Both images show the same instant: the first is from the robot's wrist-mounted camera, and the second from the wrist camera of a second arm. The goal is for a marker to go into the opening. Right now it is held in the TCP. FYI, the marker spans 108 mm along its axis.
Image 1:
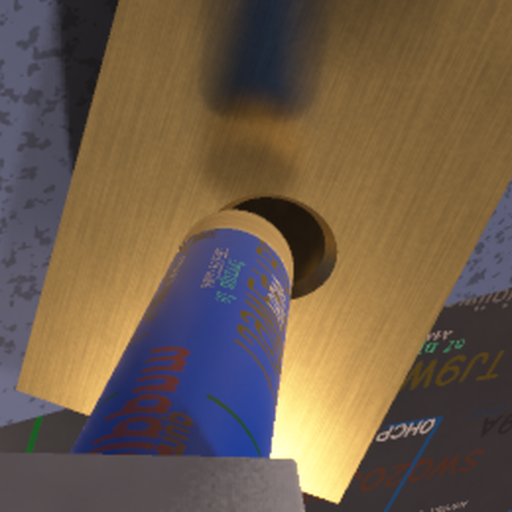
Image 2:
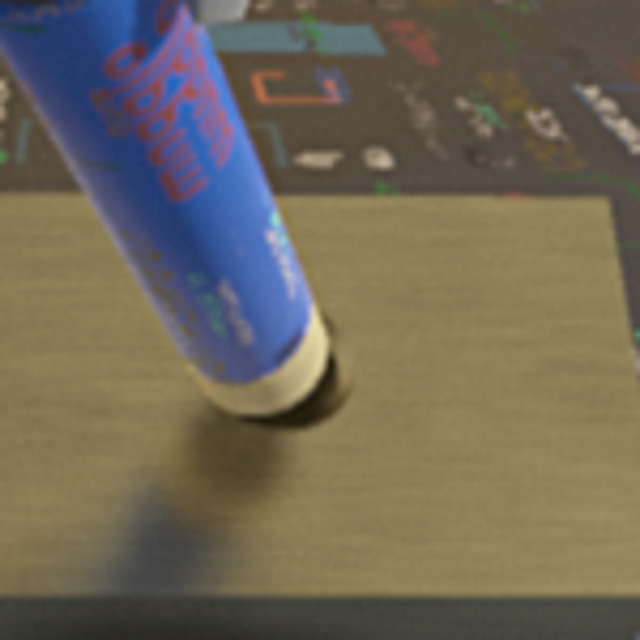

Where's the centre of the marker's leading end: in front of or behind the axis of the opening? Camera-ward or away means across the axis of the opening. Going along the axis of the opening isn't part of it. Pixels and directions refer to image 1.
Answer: In front
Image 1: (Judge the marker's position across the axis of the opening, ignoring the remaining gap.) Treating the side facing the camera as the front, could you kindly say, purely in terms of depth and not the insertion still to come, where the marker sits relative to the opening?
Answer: In front of it
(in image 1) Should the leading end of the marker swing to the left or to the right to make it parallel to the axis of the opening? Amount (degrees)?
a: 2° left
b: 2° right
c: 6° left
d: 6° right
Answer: a
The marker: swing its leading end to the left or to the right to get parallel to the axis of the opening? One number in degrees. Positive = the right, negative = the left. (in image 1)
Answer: -2
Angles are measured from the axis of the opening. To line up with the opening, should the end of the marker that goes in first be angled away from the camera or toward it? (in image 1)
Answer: toward
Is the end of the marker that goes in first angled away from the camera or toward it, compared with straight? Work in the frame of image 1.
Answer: away
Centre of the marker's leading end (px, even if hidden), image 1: (235, 263)
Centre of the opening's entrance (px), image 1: (270, 248)
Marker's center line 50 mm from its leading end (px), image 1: (184, 427)
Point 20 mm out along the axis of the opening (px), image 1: (261, 336)
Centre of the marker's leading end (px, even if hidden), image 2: (261, 356)
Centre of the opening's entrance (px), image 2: (278, 365)
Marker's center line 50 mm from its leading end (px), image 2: (153, 139)
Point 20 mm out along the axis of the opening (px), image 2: (298, 277)
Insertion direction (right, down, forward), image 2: [-0.03, 0.40, 0.91]
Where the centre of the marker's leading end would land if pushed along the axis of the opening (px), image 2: (251, 402)
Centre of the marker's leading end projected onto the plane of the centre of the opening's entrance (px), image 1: (242, 218)
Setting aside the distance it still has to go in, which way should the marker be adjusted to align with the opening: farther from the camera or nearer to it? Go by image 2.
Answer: Farther
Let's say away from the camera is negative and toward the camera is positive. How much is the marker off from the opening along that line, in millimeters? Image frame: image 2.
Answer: +6 mm
